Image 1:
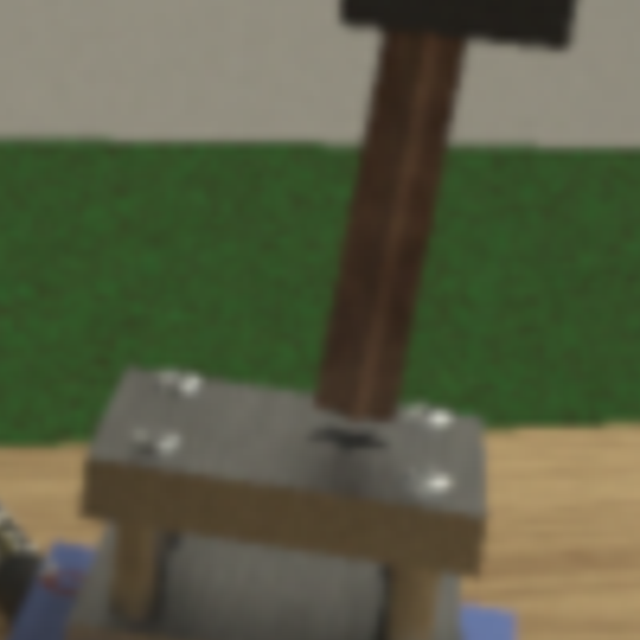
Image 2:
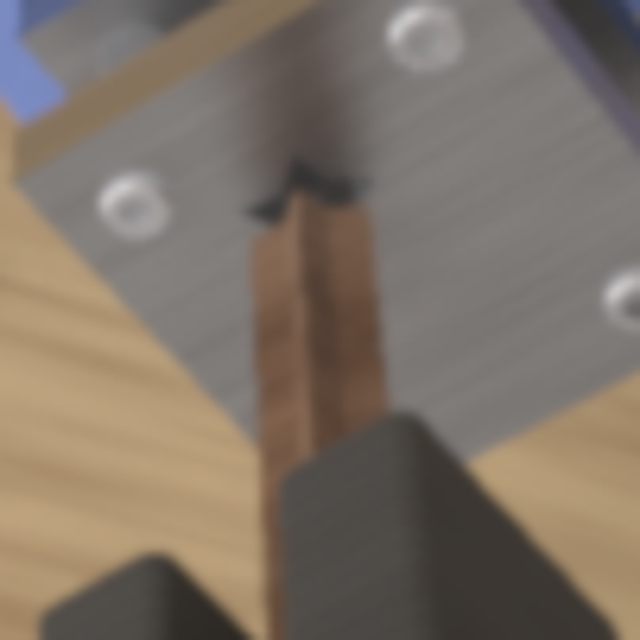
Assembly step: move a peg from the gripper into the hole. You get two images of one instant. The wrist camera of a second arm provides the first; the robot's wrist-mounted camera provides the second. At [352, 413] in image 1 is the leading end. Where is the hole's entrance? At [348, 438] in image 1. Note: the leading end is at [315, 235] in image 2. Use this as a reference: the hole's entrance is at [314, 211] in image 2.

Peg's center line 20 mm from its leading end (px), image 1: [391, 208]
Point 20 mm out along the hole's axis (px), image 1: [376, 231]
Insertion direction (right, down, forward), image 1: [-0.09, 0.97, 0.22]
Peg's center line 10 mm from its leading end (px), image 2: [322, 331]
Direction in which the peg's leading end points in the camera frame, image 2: [0.01, -0.55, 0.83]
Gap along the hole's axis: 2.4 mm
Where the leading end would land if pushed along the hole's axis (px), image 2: [313, 211]
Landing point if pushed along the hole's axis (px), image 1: [349, 438]
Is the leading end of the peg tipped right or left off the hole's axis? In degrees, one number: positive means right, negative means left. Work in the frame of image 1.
-3
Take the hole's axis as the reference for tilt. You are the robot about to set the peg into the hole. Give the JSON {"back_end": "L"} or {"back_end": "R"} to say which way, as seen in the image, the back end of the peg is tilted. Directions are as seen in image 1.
{"back_end": "R"}
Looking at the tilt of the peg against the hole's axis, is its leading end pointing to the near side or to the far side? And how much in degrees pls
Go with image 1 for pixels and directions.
1 degree to the far side
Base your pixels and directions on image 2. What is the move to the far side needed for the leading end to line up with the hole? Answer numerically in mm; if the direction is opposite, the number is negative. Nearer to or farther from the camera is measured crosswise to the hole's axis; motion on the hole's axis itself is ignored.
0.0
